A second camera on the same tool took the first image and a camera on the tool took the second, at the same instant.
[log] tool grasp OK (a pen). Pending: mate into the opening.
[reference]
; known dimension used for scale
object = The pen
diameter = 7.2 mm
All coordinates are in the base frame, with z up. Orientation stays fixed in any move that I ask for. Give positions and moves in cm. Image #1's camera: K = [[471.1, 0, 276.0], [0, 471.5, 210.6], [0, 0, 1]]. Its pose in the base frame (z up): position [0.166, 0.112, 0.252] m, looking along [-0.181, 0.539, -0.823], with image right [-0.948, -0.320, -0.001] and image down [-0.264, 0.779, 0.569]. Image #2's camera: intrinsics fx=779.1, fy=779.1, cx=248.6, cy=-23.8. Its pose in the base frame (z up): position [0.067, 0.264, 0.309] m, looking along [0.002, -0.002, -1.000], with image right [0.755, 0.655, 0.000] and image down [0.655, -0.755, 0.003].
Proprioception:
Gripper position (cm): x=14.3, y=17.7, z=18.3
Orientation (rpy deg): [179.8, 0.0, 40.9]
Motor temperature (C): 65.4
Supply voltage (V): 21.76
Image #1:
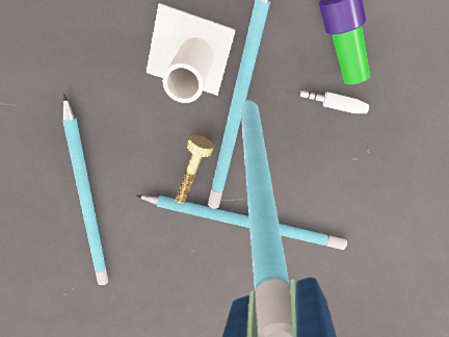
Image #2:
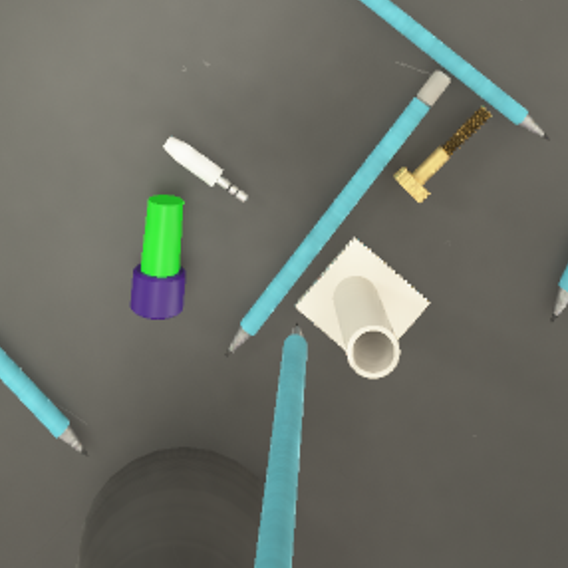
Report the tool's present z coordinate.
18.3 cm
